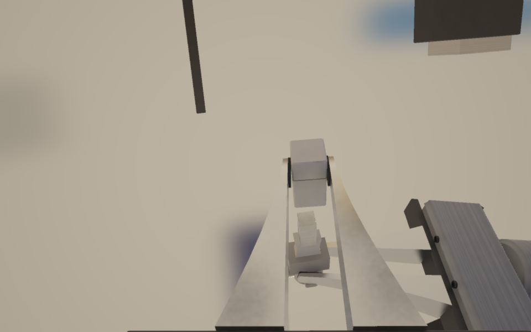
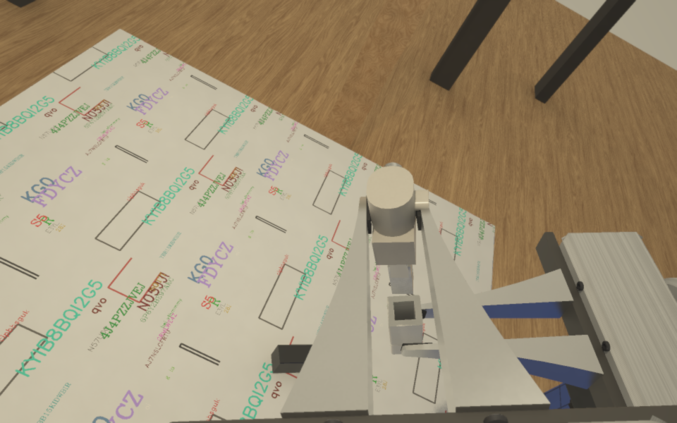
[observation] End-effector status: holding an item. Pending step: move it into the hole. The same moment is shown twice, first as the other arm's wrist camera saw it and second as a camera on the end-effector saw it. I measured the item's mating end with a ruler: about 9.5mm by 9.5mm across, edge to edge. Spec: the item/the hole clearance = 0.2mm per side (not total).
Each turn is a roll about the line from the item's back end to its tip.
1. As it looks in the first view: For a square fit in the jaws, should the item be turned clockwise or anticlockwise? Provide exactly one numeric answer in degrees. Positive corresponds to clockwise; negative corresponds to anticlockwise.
5
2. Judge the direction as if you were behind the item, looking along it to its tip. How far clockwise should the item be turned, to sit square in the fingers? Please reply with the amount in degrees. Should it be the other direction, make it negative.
-5
